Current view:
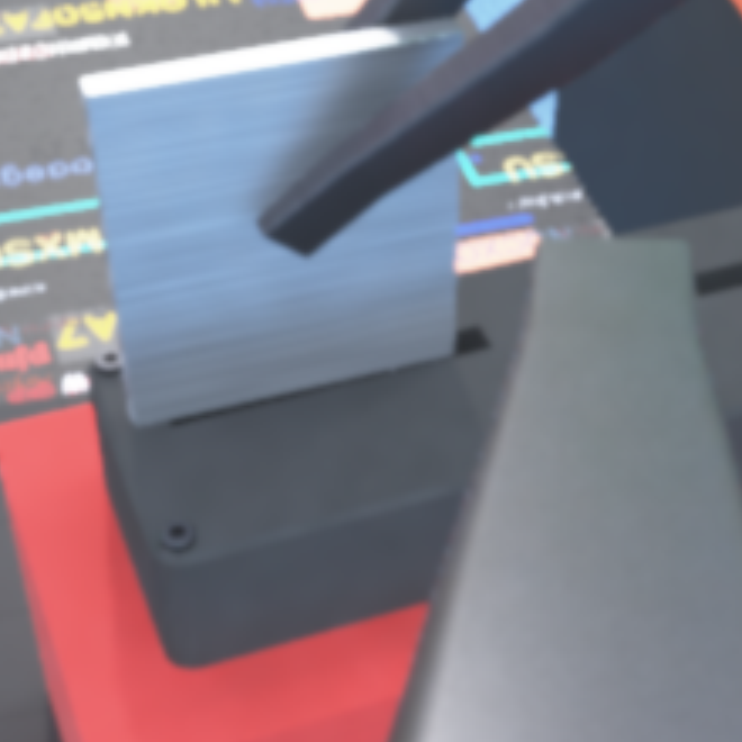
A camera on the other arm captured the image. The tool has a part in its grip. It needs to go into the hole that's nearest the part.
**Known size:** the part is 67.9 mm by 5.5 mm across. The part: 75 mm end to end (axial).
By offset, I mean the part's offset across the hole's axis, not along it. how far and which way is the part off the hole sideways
7.3 mm left
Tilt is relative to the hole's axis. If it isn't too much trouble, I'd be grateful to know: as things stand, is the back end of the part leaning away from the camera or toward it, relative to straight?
Away
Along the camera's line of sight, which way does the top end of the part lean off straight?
Away from the camera
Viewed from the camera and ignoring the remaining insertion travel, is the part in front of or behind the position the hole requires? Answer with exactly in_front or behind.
in_front
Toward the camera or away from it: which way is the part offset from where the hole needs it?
Toward
